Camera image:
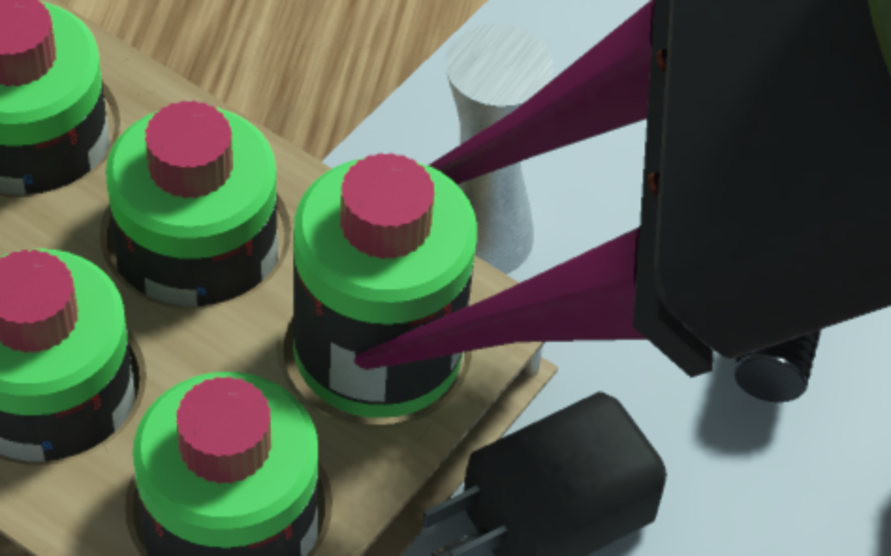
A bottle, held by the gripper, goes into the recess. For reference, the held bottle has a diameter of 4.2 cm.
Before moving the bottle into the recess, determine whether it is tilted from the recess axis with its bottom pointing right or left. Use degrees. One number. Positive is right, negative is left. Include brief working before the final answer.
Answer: Bottom at (377, 351)
50 mm back along its center line: (385, 228)
If it were straight, that would be at (383, 229)
The difference has a component of 1.7 px right
At about 4.37 px/mm, that's 1.7 / 4.37 = 0.4 mm
Its top leans asin(0.4 / 50) = 0° that way
Answer: 0

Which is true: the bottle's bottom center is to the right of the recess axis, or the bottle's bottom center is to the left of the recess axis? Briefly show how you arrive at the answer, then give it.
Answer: Bottom at (377, 351), recess at (374, 345)
Gap along the axis ≈ 2.5 mm
Pushed straight in, it lands at (377, 356)
Its miss has a component of 3.7 px right
Scale that way ≈ 4.0 px/mm
Offset = 3.7 / 4.0 = 0.9 mm
Answer: right

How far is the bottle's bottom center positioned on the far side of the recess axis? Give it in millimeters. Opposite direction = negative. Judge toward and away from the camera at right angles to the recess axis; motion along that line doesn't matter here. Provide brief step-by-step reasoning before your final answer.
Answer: Bottom at (377, 351), recess at (374, 345)
Gap along the axis ≈ 2.5 mm
Pushed straight in, it lands at (377, 356)
Its miss has a component of 11.7 px to the near side
Scale that way ≈ 3.32 px/mm
Offset = 11.7 / 3.32 = 3.5 mm
Answer: -3.5

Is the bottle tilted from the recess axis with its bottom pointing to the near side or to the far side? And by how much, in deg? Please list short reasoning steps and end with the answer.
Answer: Bottom at (377, 351)
50 mm back along its center line: (385, 228)
If it were straight, that would be at (383, 229)
The difference has a component of 1.1 px to the far side
At about 3.49 px/mm, that's 1.1 / 3.49 = 0.3 mm
Its top leans asin(0.3 / 50) = 0° that way
Answer: 0°

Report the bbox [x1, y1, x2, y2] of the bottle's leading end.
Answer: [301, 289, 453, 415]

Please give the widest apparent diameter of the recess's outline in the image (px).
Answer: 182

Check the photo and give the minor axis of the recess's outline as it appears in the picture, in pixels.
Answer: 150

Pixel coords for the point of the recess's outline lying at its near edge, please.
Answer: (370, 422)

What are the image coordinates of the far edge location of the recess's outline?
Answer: (377, 271)

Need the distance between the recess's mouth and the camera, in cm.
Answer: 53.0 cm
